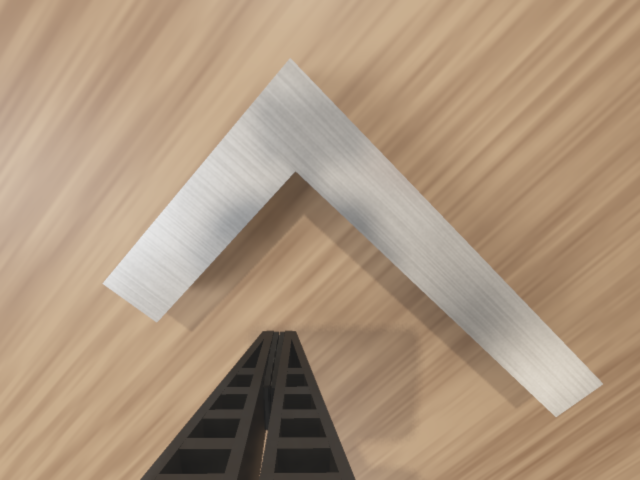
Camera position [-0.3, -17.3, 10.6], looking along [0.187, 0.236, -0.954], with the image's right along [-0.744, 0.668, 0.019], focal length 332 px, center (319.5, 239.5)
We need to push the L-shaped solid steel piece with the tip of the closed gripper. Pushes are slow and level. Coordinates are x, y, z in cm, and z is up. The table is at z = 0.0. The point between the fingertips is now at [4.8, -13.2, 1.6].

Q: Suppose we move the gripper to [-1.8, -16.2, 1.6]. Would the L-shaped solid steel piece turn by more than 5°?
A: Yes

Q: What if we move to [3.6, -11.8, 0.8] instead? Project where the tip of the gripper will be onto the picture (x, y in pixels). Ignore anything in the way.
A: [335, 341]

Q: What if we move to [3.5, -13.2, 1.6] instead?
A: [309, 326]

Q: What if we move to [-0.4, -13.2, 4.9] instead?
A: [459, 298]
